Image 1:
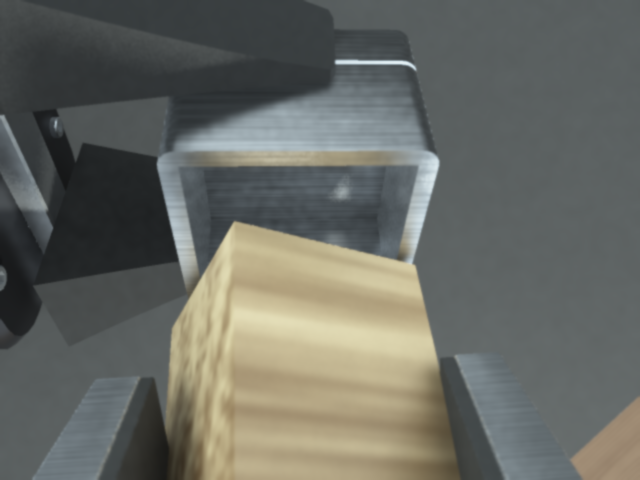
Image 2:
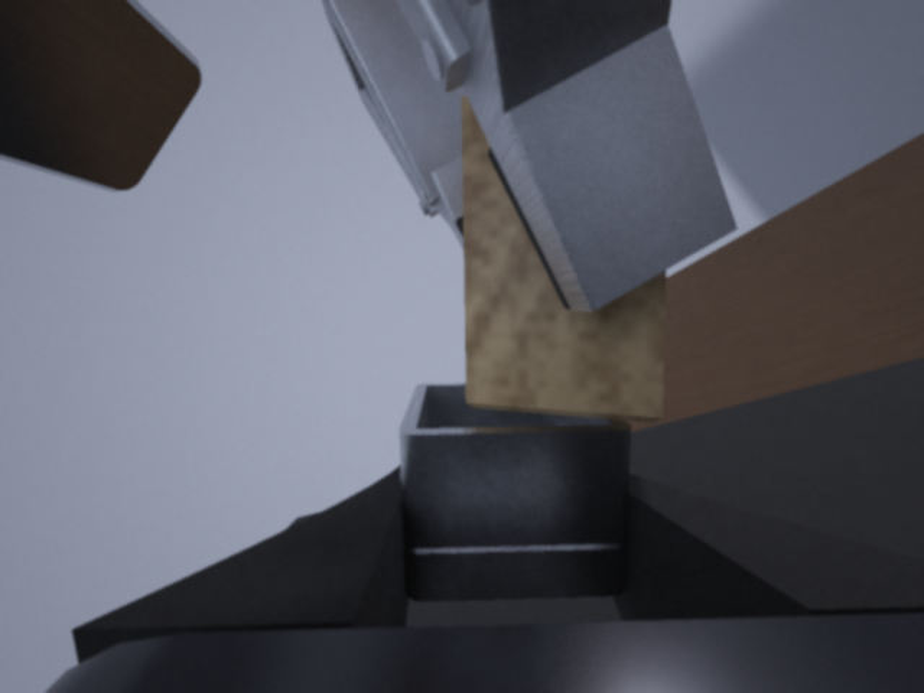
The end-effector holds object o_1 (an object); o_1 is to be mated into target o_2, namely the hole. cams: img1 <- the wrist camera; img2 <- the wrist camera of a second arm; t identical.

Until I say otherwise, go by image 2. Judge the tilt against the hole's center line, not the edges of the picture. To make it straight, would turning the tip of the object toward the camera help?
No

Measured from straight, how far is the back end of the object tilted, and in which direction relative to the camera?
2.3°, away from the camera

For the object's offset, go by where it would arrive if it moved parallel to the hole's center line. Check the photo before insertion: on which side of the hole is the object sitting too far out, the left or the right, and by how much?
The right, 14.3 mm

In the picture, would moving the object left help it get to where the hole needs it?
Yes
